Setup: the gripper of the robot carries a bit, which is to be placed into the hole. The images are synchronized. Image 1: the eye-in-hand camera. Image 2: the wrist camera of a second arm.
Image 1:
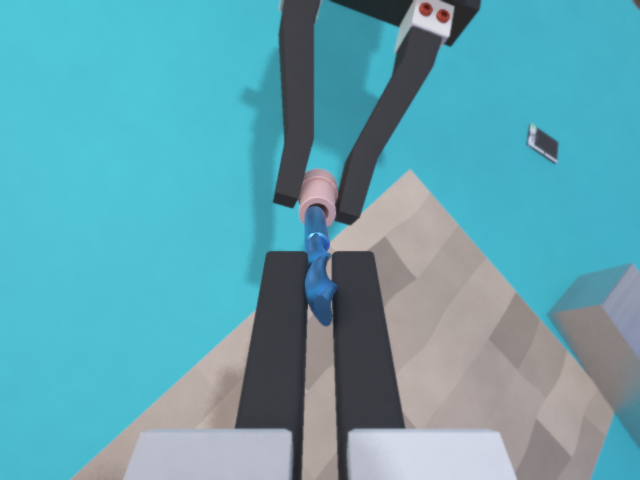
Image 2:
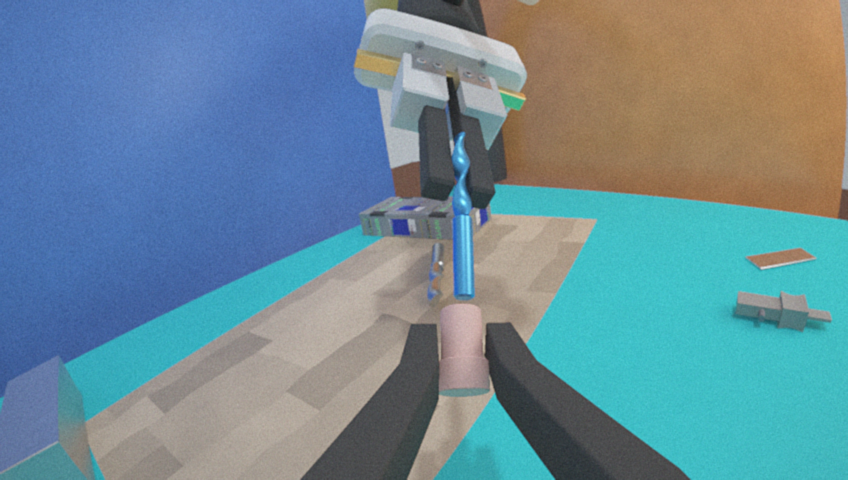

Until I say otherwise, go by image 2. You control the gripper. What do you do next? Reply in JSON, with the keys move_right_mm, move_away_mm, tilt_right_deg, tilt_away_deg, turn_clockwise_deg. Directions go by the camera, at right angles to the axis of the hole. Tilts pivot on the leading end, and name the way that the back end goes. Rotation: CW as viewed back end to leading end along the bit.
{"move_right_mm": -1.3, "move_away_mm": 0.7, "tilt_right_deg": -1, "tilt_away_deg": 8, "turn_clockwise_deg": 0}
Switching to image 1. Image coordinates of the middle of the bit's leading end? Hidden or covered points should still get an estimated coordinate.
(314, 215)
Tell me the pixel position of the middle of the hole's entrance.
(317, 214)
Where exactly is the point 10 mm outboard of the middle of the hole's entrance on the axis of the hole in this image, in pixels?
(317, 226)
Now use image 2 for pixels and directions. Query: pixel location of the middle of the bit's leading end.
(464, 298)
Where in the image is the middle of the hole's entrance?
(460, 310)
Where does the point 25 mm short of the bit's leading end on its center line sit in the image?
(462, 227)
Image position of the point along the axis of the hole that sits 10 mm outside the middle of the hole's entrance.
(459, 282)
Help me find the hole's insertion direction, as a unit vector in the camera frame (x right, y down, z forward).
[0.01, 0.86, -0.51]
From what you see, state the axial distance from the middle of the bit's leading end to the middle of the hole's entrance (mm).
4
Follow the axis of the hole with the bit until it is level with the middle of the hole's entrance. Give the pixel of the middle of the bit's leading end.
(464, 309)
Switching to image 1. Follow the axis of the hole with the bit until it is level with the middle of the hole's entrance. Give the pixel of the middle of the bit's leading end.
(314, 210)
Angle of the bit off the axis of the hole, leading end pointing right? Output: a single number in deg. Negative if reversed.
-2
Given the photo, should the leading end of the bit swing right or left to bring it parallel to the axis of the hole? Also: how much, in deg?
2° right
